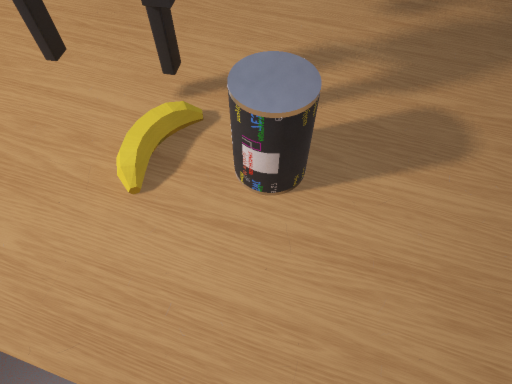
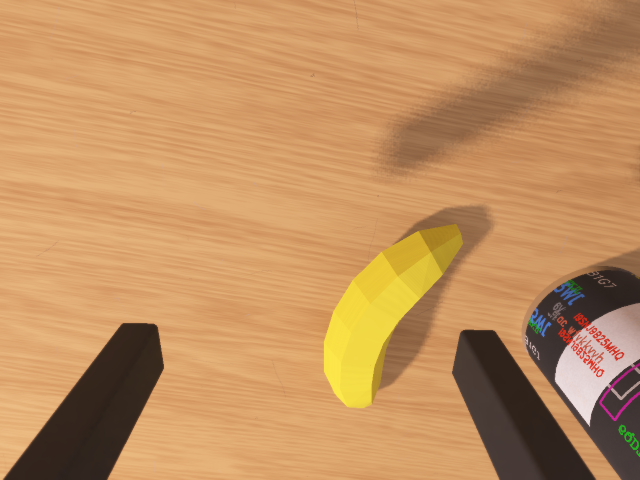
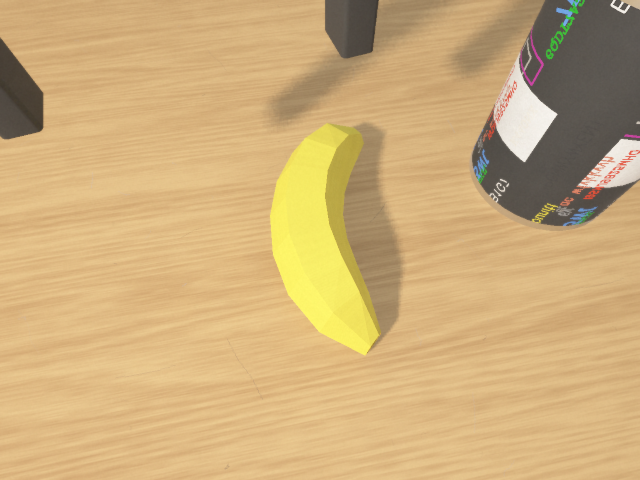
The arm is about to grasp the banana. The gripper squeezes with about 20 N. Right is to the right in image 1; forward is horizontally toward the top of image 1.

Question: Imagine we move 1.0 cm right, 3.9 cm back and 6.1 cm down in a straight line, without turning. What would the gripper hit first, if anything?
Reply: Nothing
